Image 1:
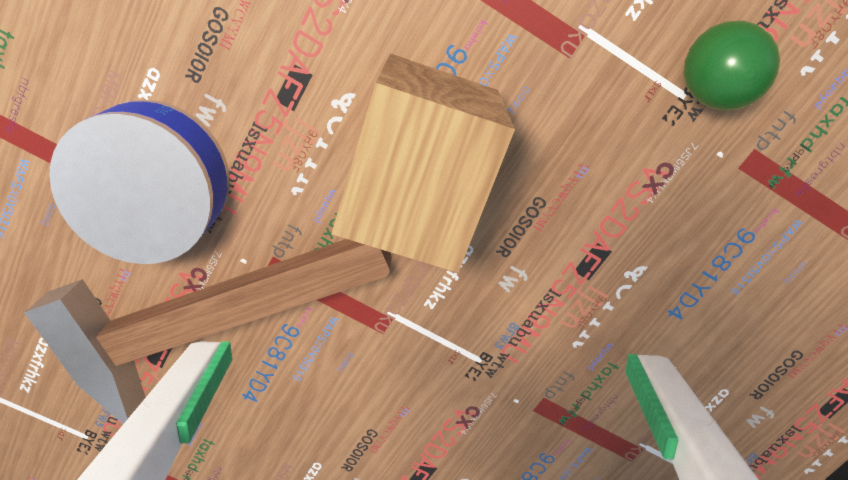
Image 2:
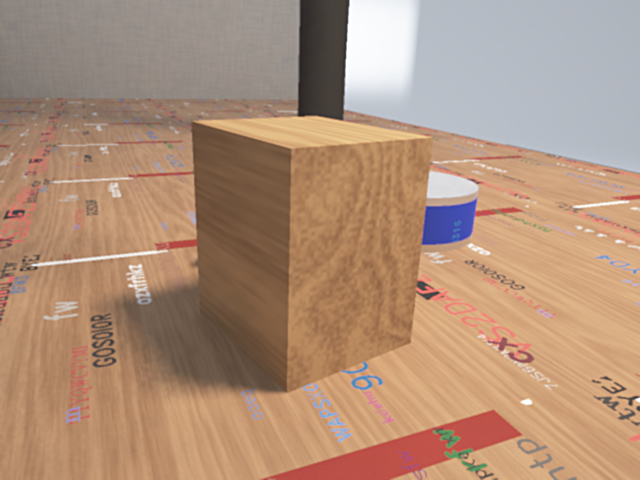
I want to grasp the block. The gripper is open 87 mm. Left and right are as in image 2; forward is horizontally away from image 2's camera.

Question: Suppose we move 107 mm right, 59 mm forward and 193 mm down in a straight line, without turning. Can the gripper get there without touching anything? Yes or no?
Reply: Yes
